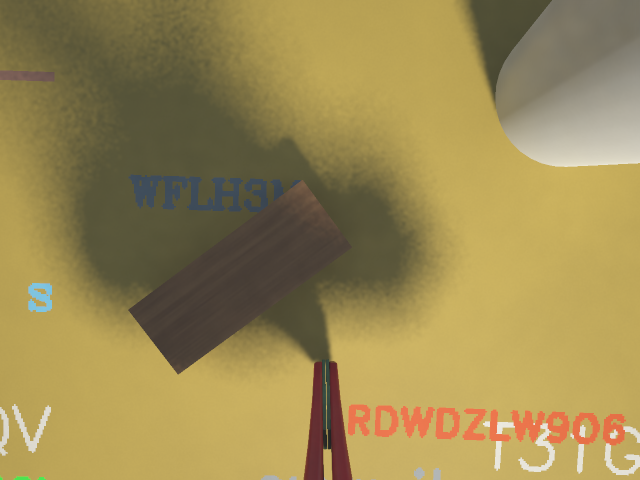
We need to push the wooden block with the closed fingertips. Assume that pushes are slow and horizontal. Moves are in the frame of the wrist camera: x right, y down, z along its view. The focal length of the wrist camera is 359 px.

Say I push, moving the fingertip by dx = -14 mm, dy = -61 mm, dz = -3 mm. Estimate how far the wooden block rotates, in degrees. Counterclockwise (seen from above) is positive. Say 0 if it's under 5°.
38

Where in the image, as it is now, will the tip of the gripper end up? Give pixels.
(284, 198)

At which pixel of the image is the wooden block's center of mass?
(245, 274)

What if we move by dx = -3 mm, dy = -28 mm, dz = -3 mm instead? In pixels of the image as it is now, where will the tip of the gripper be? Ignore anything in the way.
(318, 292)

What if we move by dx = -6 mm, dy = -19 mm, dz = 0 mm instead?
(307, 316)

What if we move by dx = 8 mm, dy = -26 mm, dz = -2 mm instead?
(347, 297)
